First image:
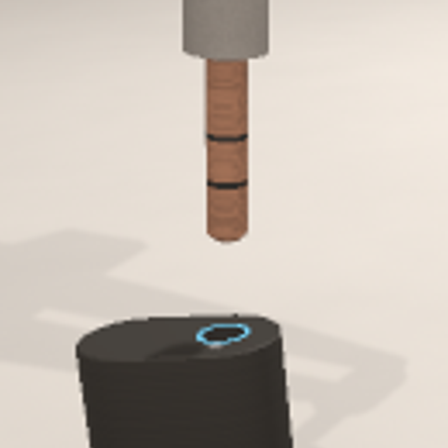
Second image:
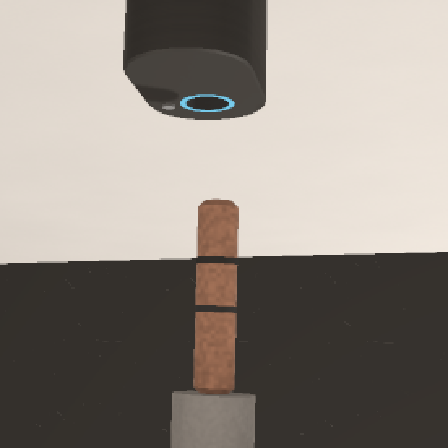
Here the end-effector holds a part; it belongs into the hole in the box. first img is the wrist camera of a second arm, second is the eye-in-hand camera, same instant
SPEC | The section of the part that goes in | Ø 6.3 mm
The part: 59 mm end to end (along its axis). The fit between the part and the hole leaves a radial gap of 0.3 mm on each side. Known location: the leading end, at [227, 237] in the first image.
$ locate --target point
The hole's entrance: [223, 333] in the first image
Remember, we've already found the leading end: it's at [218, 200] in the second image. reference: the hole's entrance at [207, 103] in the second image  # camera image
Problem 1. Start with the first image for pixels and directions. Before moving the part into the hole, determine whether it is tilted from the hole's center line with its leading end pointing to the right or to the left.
left
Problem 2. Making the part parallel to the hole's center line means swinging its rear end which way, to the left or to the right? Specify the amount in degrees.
left, 5.6°
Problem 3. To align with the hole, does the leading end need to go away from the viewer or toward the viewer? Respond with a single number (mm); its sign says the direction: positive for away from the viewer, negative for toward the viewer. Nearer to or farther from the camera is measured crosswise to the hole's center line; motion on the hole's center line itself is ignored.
-1.3
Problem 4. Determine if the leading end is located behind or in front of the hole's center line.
behind
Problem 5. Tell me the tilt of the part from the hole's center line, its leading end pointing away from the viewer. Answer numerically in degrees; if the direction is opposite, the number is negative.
2.6
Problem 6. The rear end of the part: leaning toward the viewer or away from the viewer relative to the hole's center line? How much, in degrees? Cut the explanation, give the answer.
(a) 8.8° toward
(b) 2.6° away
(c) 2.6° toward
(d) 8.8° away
c
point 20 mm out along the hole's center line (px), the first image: [209, 214]
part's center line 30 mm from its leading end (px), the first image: [226, 51]
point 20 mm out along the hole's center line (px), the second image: [204, 226]
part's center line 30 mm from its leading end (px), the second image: [213, 393]
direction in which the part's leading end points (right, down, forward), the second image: [0.04, -0.99, 0.11]
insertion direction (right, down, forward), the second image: [0.04, -0.98, 0.21]
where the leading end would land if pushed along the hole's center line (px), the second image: [220, 106]
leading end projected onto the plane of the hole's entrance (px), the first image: [237, 329]
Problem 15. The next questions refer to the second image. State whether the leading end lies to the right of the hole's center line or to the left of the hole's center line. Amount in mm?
right, 2.1 mm
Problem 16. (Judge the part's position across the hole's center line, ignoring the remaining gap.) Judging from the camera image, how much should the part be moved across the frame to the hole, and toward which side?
2.1 mm toward the left
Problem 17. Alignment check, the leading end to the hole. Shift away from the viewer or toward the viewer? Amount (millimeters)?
toward, 1.6 mm
